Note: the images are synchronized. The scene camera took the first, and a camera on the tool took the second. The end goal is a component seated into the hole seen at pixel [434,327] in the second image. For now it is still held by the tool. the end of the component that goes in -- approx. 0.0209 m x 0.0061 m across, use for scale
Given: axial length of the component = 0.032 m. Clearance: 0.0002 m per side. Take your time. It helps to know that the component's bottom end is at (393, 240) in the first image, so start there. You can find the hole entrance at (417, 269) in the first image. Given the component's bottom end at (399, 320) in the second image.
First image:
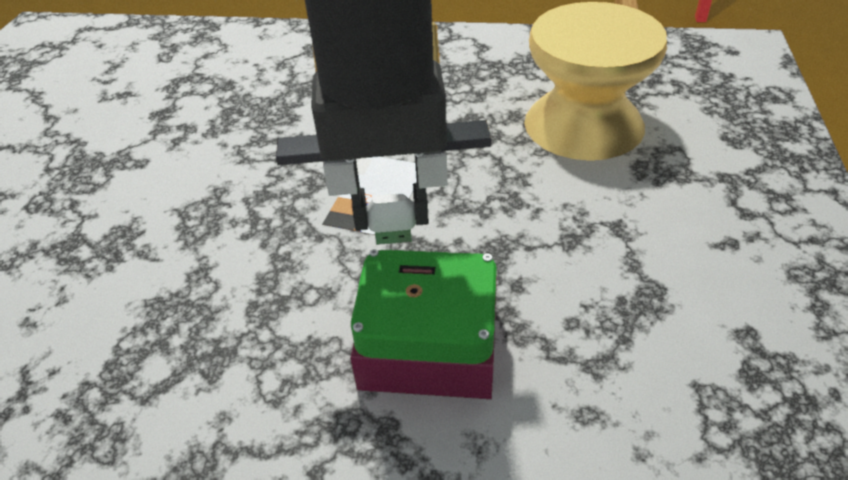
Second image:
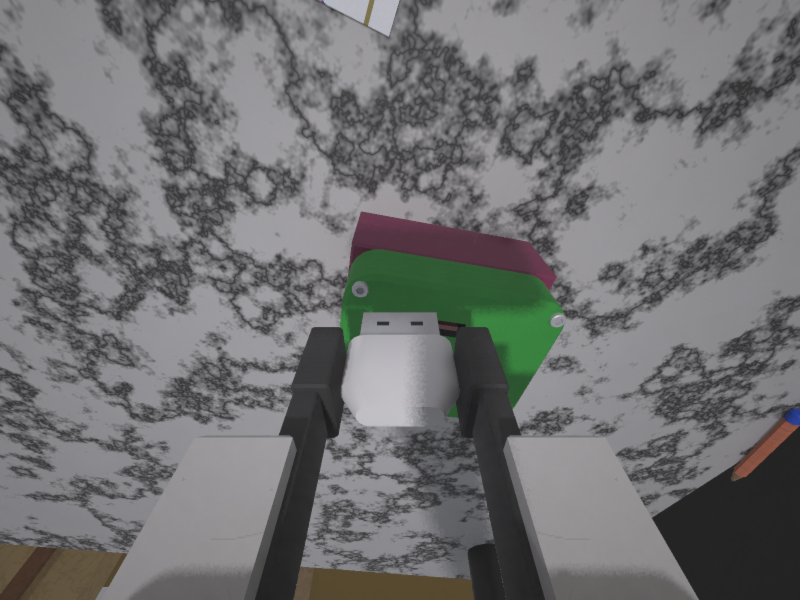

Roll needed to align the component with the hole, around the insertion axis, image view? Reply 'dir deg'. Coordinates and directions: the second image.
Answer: cw 11
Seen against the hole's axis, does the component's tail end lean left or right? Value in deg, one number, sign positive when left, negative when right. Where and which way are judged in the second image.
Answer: 0
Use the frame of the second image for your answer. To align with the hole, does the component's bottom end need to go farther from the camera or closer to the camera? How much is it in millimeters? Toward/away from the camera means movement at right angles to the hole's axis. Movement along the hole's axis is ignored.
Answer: farther, 14.3 mm
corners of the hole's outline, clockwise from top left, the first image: (399, 264), (435, 266), (434, 274), (398, 273)
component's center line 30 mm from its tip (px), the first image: (389, 201)
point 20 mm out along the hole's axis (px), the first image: (415, 245)
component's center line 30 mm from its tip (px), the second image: (399, 406)
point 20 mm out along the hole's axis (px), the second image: (440, 370)
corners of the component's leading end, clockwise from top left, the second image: (363, 311), (436, 311), (435, 328), (364, 328)
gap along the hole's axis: 12.8 mm
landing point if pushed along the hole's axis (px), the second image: (399, 295)
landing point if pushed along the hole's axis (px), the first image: (395, 255)
